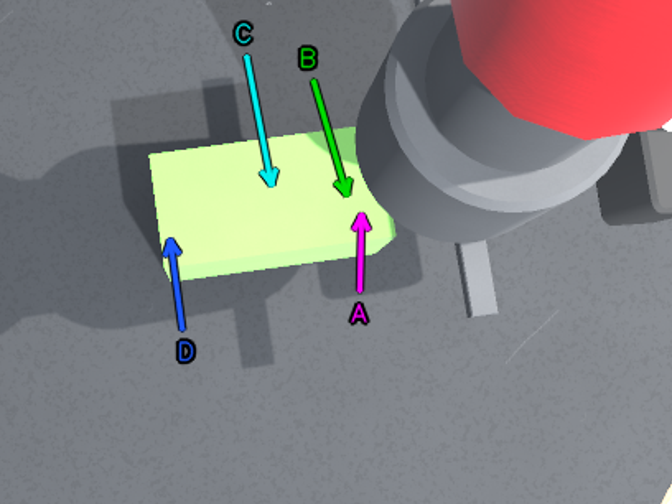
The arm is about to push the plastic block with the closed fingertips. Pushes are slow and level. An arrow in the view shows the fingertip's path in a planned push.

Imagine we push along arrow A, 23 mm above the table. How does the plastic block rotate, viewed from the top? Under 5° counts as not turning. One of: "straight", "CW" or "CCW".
CCW
